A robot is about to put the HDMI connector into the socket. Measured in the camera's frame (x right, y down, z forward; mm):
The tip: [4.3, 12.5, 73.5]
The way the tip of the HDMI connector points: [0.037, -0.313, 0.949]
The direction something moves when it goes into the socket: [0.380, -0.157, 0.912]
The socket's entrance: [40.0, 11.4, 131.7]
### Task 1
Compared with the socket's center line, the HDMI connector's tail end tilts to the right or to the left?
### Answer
Right
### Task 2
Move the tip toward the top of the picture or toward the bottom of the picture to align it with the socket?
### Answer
Down
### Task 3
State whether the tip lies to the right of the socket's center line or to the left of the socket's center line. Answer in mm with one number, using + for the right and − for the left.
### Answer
-11
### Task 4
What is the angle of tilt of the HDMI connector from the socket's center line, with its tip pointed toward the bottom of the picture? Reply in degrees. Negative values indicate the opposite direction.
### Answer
-8
